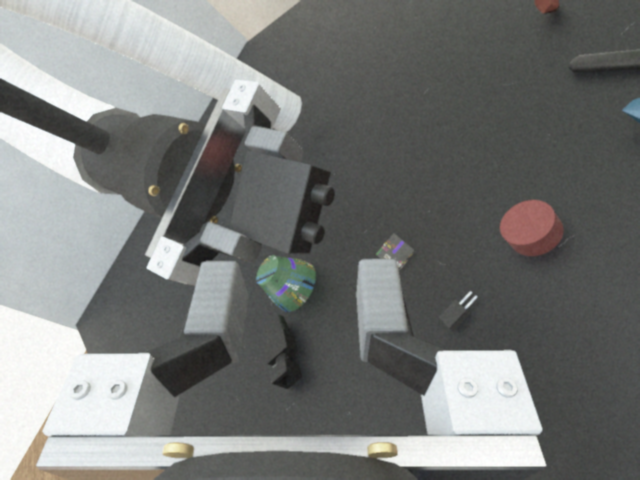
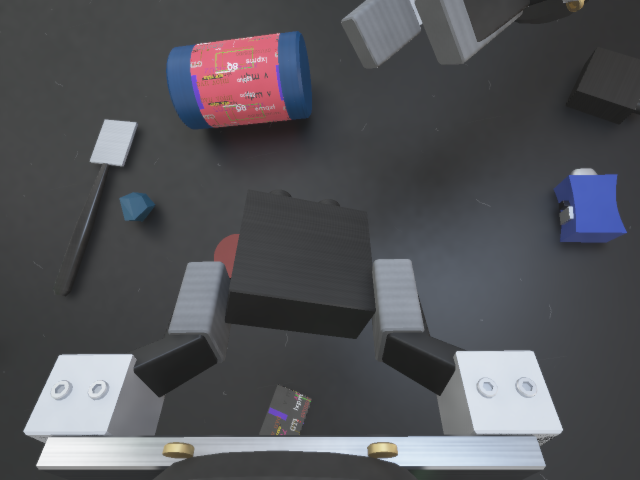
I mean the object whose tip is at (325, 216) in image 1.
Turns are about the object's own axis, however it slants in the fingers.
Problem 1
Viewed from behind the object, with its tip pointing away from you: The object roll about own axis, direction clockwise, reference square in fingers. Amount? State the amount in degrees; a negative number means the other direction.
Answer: 16
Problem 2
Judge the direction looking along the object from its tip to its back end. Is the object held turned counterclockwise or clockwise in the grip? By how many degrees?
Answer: 16° counterclockwise
